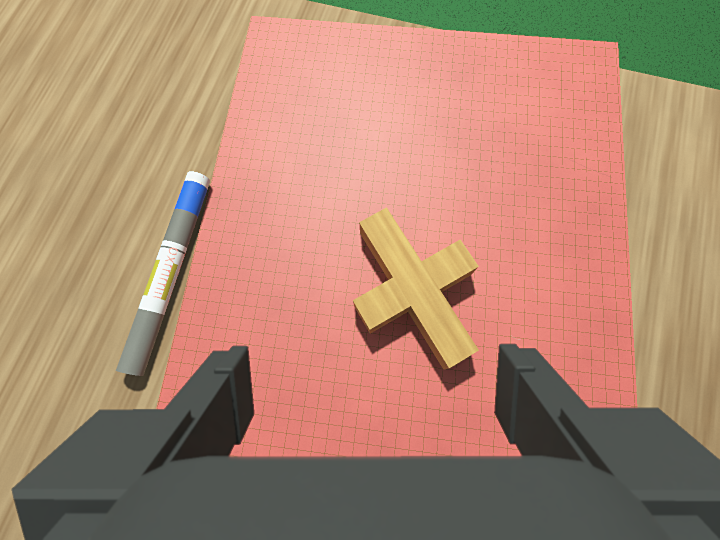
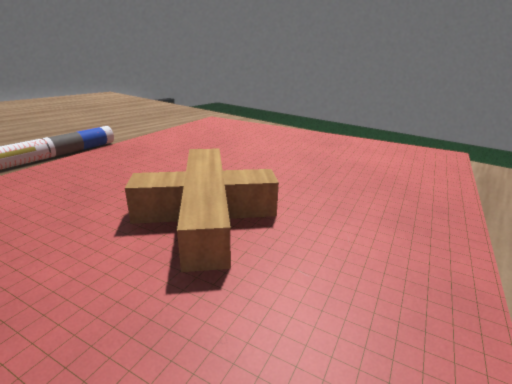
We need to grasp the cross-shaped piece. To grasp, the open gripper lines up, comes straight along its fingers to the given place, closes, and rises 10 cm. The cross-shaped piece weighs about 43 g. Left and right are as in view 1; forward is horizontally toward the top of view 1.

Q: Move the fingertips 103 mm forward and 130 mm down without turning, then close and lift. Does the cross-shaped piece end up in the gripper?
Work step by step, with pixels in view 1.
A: Open fingertips: (318, 225) and (427, 223)
Their height above the table: 14 mm
Way in: clear.
The fingers overlap it by 13 mm from their tips.
Width at the pads: 33 mm
Once gripped, the pads press on it head-on.
Weight: about 43 g
Center of mass: (414, 287)
The pads can hold that.
Answer: Yes

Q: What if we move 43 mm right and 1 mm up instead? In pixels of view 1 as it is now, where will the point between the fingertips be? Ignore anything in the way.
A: (518, 379)

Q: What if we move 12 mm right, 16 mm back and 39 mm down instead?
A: (404, 424)

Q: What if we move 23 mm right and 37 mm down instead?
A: (433, 381)

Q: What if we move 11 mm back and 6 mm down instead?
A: (373, 418)

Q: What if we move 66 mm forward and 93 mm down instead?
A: (372, 260)

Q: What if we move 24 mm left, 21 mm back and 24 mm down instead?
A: (303, 443)

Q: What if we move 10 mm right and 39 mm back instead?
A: (410, 527)

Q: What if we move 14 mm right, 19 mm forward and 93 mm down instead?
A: (399, 346)
